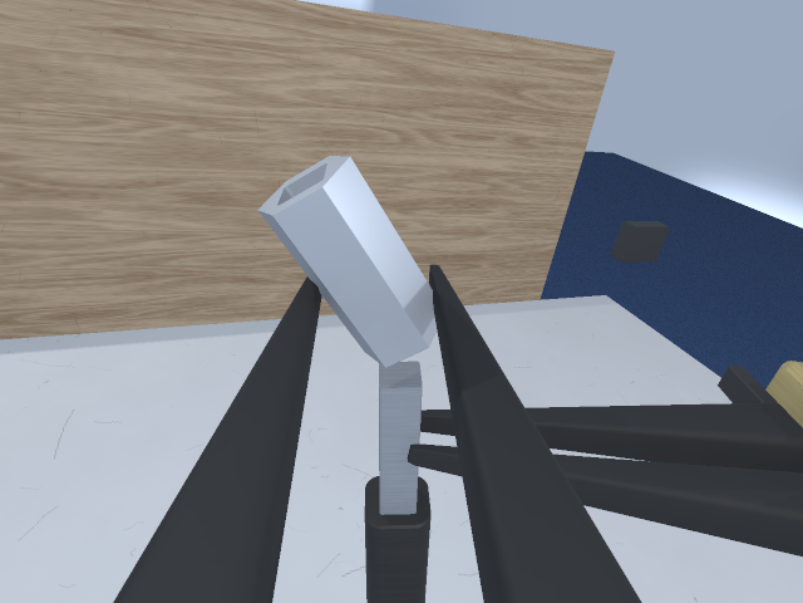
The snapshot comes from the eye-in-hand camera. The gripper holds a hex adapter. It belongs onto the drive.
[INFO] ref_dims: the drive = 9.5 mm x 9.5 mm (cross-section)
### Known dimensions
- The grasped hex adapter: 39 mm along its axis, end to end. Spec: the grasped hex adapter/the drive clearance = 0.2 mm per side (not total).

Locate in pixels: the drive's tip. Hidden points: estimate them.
[400, 374]
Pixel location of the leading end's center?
[405, 333]
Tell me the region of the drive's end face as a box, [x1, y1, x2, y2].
[378, 361, 422, 388]
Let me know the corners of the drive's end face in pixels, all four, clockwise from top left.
[378, 361], [419, 361], [422, 387], [379, 388]
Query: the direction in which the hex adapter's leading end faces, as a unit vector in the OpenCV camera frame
[0.48, 0.73, 0.48]
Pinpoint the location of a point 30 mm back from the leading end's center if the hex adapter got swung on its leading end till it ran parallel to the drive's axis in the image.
[408, 202]
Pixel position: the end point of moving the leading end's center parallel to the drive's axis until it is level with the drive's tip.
[404, 370]
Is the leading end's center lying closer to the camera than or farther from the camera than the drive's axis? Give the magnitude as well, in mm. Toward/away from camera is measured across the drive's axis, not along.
farther, 2 mm
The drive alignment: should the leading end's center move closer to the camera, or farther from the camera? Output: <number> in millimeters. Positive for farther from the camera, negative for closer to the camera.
-2
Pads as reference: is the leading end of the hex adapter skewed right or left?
right
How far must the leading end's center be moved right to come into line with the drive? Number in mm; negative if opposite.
-1
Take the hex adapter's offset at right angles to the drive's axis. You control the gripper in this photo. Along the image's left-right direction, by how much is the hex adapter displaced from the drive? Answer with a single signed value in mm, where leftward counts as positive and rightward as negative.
-1 mm
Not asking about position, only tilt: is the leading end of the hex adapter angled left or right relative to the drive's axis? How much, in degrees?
right, 30°
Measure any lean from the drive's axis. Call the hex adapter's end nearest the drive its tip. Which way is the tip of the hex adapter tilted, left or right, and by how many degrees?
Right, 30 degrees
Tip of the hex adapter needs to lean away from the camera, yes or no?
No
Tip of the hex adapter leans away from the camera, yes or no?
Yes
